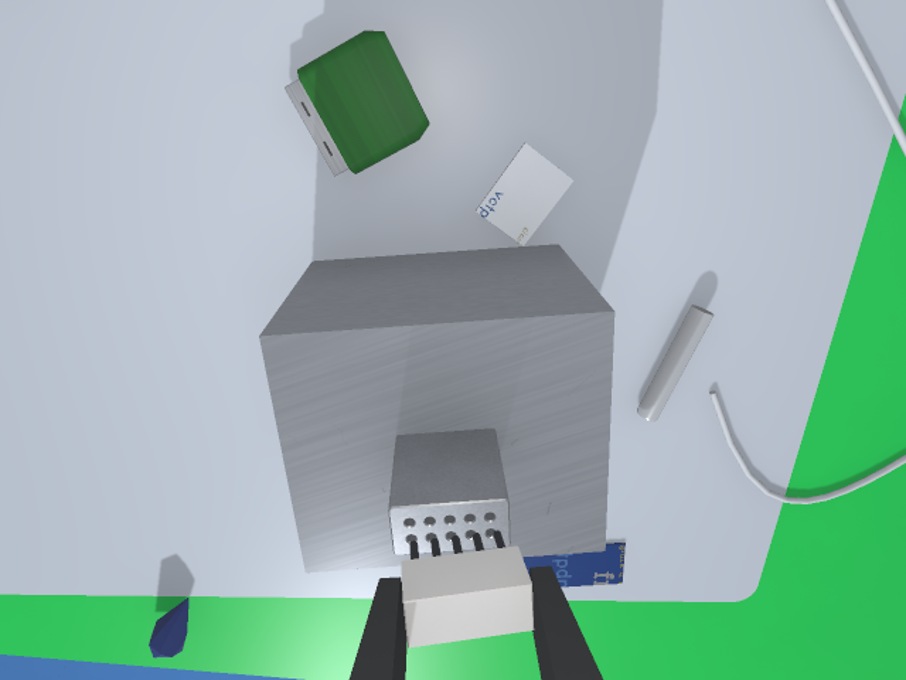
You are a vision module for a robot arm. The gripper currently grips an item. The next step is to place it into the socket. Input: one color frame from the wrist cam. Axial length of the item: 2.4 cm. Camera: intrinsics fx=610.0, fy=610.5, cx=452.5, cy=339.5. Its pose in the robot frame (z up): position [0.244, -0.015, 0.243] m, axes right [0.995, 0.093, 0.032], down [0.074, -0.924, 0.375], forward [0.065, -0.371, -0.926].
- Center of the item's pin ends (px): x=456, y=548
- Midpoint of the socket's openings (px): x=450, y=528
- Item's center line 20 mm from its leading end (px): x=467, y=602
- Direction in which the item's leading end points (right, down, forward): [-0.11, -0.25, 0.96]
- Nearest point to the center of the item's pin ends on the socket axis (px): x=451, y=548
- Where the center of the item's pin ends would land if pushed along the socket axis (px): x=455, y=527

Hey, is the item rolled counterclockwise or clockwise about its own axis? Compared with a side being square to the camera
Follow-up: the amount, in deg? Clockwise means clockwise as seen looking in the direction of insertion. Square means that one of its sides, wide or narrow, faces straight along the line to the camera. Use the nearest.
Clockwise, 6 degrees

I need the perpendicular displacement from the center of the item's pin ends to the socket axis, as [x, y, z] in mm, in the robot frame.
[-1.2, -0.3, 0.0]

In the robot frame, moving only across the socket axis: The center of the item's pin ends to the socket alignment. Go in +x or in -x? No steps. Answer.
-x

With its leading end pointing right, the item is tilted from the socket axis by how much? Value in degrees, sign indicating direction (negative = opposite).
-5

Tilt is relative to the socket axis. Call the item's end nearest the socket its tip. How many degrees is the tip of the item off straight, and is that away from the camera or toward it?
8°, away from the camera

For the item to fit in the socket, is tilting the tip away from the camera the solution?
No

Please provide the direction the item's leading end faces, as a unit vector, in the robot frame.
[-0.07, -0.14, -0.99]

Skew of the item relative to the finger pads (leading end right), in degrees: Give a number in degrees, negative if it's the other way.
-5
